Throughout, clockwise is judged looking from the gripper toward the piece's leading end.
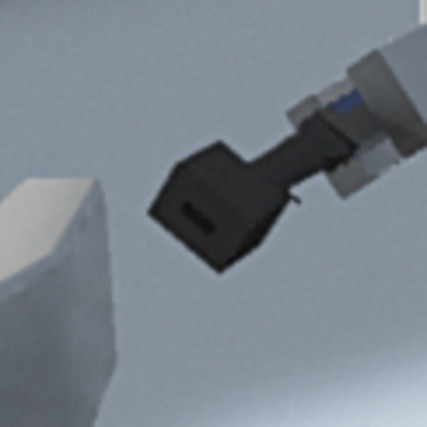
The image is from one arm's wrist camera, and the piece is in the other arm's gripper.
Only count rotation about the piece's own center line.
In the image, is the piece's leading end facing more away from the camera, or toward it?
Toward
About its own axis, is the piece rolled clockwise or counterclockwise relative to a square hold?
Clockwise
